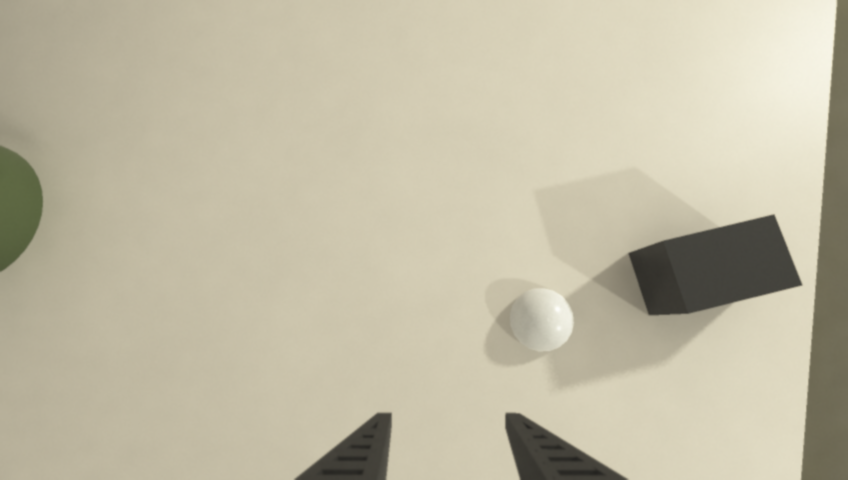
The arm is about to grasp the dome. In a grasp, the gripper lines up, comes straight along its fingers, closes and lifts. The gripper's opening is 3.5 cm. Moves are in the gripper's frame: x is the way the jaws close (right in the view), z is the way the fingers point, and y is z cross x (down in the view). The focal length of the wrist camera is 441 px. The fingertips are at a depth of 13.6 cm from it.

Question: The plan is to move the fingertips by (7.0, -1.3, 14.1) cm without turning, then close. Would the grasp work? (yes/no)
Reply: no
